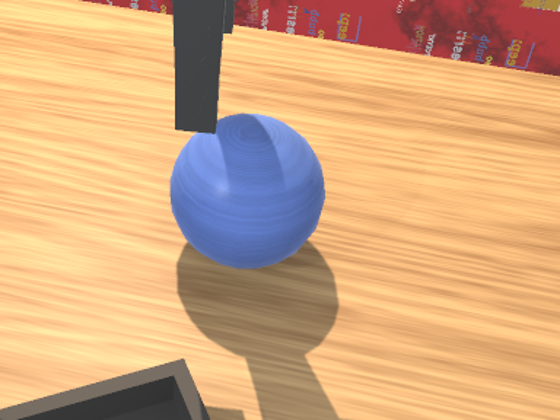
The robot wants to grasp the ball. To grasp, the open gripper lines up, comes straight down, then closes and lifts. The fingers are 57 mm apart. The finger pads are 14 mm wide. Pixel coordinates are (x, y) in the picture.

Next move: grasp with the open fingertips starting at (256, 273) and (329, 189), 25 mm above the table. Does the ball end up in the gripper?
No.
